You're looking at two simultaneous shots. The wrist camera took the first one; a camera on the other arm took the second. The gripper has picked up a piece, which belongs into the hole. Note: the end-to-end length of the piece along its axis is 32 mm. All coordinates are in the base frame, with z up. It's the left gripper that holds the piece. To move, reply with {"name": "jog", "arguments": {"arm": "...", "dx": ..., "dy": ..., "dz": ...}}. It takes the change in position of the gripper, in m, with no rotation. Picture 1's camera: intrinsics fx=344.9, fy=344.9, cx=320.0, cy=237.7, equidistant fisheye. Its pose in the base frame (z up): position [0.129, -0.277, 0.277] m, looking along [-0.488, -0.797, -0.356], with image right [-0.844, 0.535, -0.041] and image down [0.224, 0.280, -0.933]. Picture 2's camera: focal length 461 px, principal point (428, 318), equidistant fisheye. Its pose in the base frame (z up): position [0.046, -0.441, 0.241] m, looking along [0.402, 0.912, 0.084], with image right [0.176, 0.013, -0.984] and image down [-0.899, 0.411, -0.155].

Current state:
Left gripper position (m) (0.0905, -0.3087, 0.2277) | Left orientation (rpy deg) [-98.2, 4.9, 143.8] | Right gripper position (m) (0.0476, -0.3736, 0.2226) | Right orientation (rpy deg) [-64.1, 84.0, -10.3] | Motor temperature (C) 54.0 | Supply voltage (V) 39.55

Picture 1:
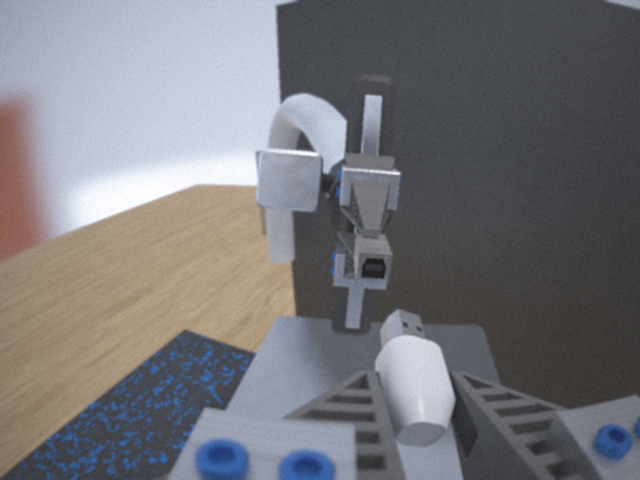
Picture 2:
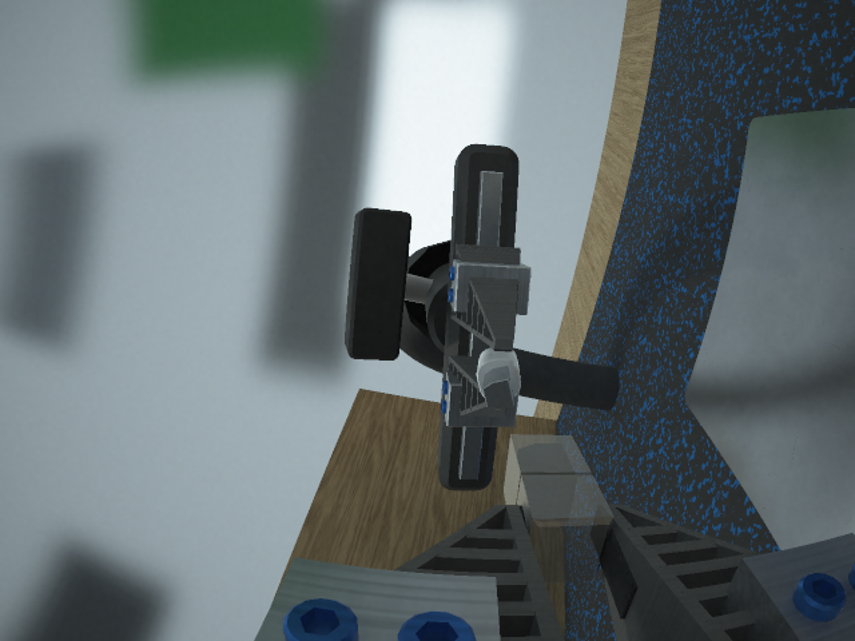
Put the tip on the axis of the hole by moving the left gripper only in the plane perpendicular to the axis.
{"name": "jog", "arguments": {"arm": "left", "dx": 0.0028, "dy": -0.0018, "dz": -0.0026}}
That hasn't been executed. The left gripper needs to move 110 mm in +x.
{"name": "jog", "arguments": {"arm": "left", "dx": 0.1100, "dy": 0.0000, "dz": 0.0000}}
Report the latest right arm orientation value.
[-64.1, 84.0, -10.3]
